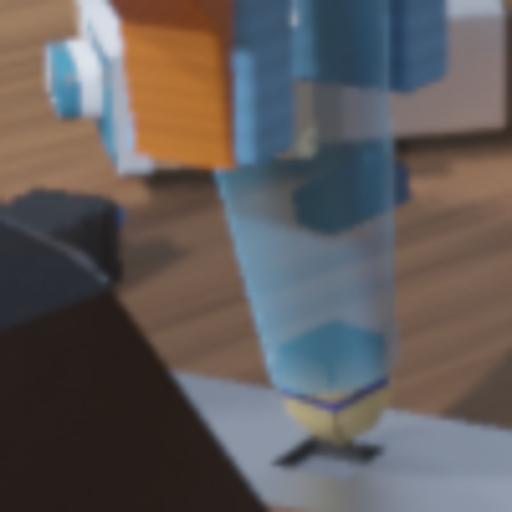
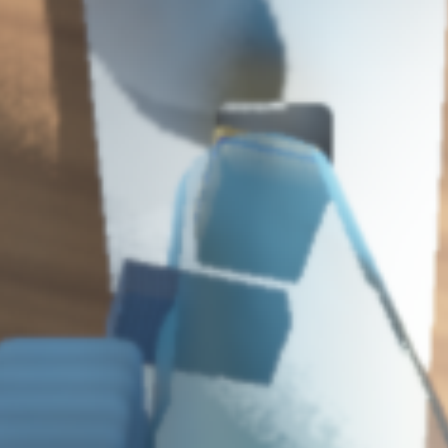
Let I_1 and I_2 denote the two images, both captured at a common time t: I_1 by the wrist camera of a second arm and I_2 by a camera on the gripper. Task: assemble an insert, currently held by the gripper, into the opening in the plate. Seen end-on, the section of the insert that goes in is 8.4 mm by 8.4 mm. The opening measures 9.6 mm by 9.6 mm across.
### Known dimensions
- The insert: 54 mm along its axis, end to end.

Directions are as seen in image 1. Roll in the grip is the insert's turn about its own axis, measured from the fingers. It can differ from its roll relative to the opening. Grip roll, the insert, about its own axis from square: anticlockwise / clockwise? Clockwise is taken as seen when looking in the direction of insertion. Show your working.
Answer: Across its tip, its midline runs from [324, 439] to [360, 420]
Square in the fingers, that would run from [330, 440] to [354, 419]
So it's rolled about 18° clockwise
Final answer: Clockwise
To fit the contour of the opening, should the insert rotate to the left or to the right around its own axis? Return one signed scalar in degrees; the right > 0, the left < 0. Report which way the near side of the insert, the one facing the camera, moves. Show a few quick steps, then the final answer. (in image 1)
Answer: Across its tip, its midline runs from [324, 439] to [360, 420]
Matched to the opening, that would run from [330, 440] to [354, 419]
So it's rolled about 17° to the left
Final answer: +17
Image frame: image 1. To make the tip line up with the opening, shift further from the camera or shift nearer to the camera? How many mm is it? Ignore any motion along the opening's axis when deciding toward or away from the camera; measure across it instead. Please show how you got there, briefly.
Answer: Image 1: tip at [342, 429], opening at [329, 456]
Image 2: tip at [251, 163], opening at [275, 157]
Let g be the gap along the axis, d the offset away from image 1's camera, and s the offset to the right in image 1
s ≈ 1.6 mm
In image 1 it looks 2.7 mm out along the axis: 0.93 g + 0.38 d = 2.7
In image 2 it looks -1.9 mm across the axis (right is positive): -0.85 d - 0.53 s = -1.9
Solving: g = 2.4 mm, d = 1.2 mm
Final answer: Nearer, 1.2 mm
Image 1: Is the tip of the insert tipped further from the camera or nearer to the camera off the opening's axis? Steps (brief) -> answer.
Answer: If it were straight, the insert would be seen about 68° from end-on
It's seen about 66° from end-on
Its rear end leans 68 - 66 = 2° nearer to the camera, so its tip points further from the camera
Final answer: Further
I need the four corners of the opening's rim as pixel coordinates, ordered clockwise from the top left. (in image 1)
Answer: [267, 464], [313, 433], [389, 448], [345, 479]
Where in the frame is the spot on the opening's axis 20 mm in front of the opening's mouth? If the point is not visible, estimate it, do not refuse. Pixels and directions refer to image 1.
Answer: [321, 274]
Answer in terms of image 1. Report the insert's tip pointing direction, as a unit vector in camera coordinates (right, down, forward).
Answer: [0.13, 0.81, 0.57]
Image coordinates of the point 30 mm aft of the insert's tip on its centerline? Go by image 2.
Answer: [288, 392]
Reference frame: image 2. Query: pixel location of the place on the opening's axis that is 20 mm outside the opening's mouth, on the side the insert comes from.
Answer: [275, 282]
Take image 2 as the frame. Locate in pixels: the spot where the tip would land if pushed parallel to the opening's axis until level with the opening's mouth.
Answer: [251, 149]
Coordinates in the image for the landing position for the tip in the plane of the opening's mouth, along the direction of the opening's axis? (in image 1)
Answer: [343, 451]
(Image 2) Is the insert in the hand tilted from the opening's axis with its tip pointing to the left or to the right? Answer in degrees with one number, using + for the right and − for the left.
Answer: -5
